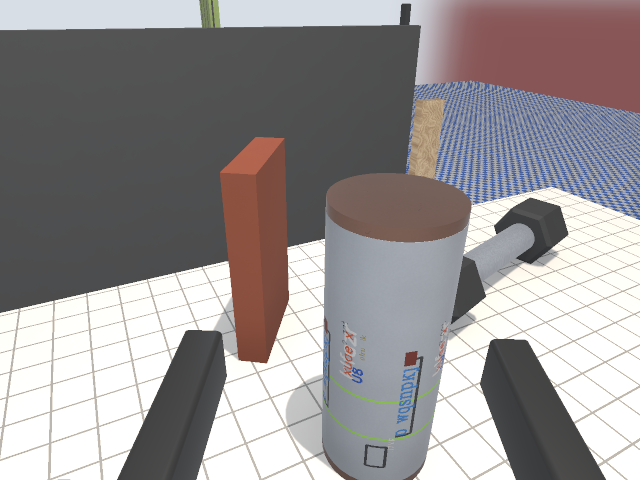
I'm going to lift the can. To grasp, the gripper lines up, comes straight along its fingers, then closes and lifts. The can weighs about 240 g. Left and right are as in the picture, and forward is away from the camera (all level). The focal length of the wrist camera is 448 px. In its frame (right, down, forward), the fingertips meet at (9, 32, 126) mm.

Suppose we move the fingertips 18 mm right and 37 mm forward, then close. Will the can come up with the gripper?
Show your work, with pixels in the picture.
Open fingertips: (295, 281) and (498, 286)
Their height above the table: 109 mm
Way in: clear.
The fingers overlap it by 5 mm from their tips.
They only catch its edge, so the first finger pushes it aside.
Answer: No.

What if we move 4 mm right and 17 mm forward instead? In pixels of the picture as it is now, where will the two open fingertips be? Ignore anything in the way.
(248, 314) and (478, 320)

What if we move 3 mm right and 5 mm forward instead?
(237, 340) and (486, 348)

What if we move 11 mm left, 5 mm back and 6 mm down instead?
(183, 381) and (443, 389)

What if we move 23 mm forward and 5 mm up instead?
(237, 291) and (462, 297)

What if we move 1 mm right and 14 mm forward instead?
(238, 321) and (472, 328)

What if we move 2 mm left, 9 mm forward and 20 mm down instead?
(229, 380) and (455, 387)

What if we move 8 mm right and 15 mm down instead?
(258, 389) and (502, 397)
